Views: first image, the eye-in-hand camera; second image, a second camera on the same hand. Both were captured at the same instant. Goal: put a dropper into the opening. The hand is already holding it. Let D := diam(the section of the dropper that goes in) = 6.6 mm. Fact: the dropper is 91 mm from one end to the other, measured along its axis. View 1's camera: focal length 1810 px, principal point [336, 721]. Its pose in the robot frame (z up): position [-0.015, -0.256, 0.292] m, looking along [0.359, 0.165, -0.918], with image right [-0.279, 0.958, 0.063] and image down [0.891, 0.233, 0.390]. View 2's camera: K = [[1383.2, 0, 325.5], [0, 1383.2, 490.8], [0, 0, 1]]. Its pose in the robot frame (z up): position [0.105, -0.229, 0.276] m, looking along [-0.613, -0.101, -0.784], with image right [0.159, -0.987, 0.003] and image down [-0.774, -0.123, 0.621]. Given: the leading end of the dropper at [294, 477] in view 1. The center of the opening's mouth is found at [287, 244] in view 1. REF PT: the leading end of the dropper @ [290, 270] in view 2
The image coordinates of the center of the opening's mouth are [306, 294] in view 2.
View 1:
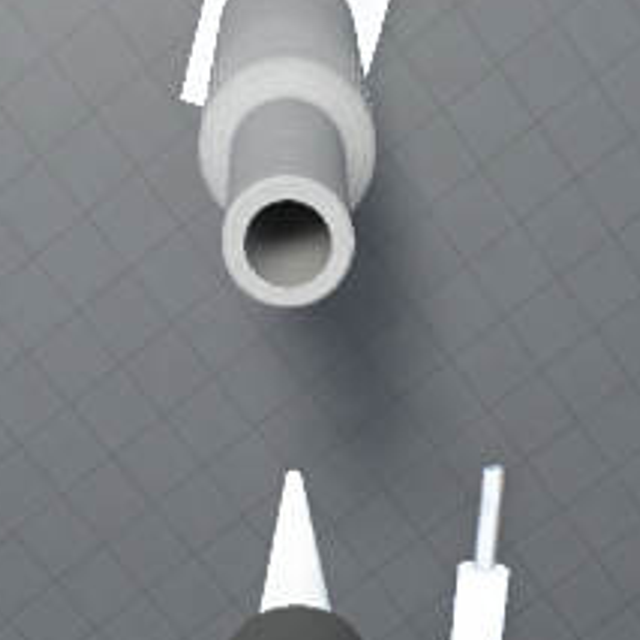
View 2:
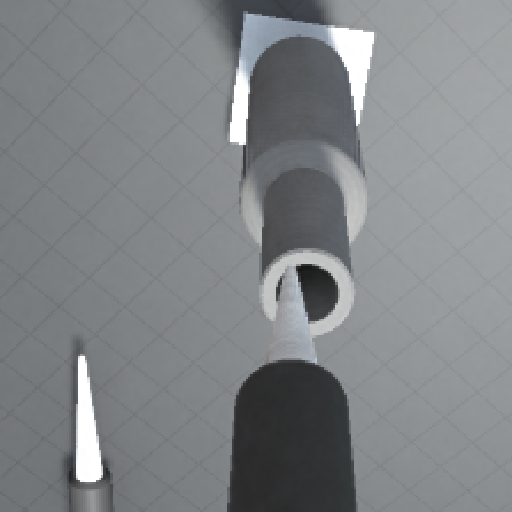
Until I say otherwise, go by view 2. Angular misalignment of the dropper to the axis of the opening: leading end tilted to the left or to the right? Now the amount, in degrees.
0°
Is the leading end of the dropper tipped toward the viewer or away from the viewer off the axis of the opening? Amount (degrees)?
0°
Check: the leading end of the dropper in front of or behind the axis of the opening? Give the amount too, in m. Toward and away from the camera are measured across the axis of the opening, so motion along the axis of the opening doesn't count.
in front, 0.0136 m
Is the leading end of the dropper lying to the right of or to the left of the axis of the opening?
left
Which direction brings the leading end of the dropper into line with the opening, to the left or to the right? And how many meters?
right, 0.0020 m
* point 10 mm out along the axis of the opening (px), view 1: [288, 274]
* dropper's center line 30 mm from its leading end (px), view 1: [295, 634]
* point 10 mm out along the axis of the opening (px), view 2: [307, 323]
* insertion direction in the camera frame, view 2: [-0.02, -0.51, 0.86]
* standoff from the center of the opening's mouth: 0.0257 m
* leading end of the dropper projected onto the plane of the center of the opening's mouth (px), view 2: [290, 198]
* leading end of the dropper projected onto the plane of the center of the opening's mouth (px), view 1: [292, 378]
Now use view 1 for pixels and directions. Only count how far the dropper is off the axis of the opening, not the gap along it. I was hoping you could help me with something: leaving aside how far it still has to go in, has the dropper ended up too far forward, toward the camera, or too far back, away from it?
back
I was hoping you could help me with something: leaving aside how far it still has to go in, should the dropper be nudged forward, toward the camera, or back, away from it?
forward
